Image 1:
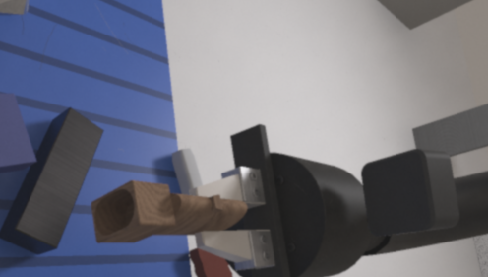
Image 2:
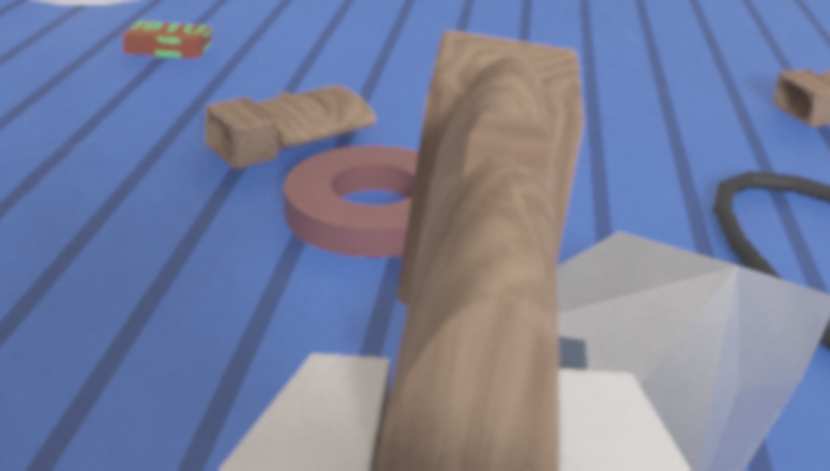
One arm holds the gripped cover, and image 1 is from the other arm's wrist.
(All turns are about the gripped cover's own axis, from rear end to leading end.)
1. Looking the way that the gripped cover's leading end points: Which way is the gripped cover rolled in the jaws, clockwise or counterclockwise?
clockwise
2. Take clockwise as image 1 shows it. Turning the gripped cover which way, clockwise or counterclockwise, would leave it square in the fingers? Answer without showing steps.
clockwise
